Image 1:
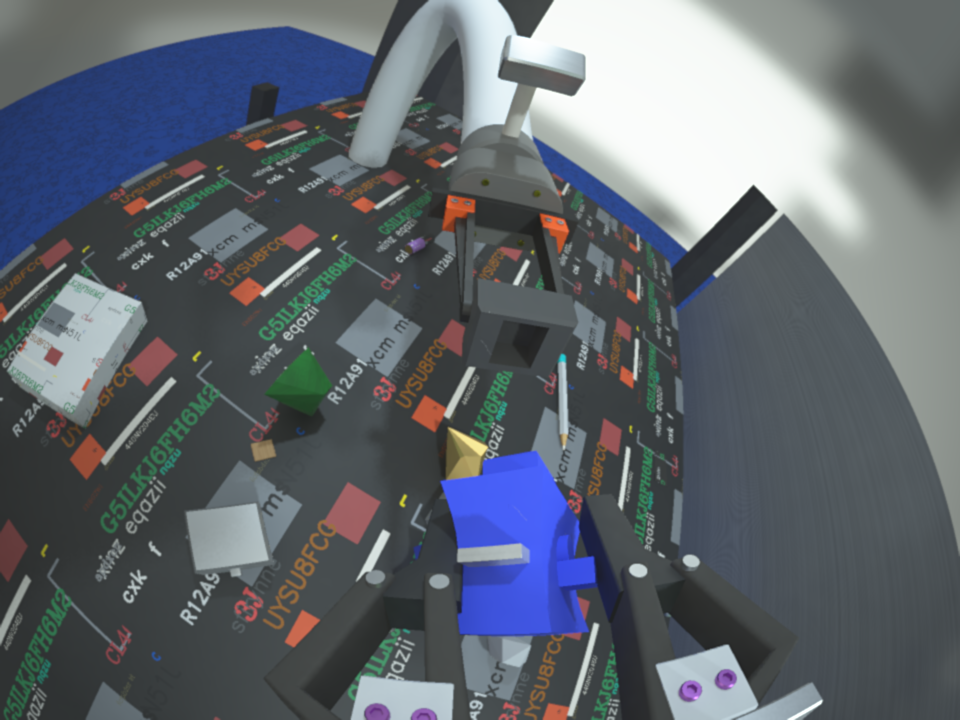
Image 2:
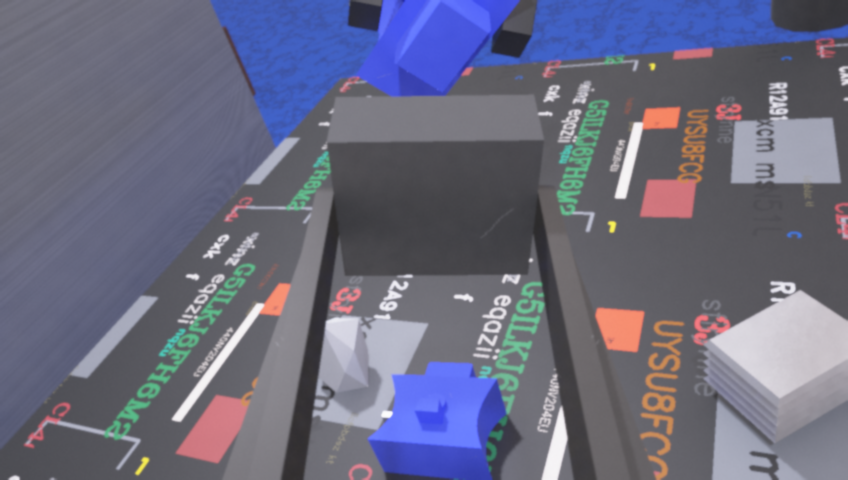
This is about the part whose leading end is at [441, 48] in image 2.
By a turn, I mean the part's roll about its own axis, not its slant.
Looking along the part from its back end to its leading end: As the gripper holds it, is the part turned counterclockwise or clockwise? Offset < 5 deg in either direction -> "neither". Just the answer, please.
Counterclockwise
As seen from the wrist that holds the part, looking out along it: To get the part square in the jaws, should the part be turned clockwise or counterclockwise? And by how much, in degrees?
Clockwise, 23 deg
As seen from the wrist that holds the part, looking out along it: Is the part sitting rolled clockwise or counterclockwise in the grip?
Counterclockwise
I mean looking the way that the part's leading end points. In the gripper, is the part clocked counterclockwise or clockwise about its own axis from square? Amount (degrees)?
Counterclockwise, 23 deg
